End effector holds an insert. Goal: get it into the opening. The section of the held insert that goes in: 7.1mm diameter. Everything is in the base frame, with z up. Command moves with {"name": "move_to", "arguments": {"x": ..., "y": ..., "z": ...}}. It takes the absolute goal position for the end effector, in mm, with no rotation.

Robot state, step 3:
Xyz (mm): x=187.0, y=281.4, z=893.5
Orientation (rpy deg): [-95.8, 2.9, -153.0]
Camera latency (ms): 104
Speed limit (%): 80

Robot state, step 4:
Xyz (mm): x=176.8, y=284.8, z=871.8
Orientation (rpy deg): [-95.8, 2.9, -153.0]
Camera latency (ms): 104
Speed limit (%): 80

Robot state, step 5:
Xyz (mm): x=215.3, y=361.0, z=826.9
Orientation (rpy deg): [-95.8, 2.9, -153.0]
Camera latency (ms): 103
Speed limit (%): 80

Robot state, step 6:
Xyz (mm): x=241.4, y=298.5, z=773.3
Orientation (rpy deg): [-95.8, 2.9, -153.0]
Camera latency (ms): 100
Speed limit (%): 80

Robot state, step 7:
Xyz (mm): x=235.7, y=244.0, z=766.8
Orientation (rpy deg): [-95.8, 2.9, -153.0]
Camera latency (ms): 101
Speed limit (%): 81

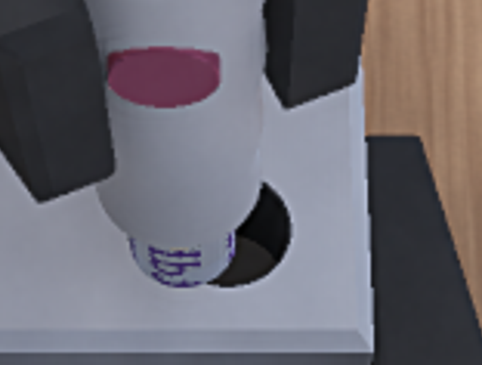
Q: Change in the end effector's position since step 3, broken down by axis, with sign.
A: x=48.7, y=-37.4, z=-126.7
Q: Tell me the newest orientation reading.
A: [-95.8, 2.9, -153.0]
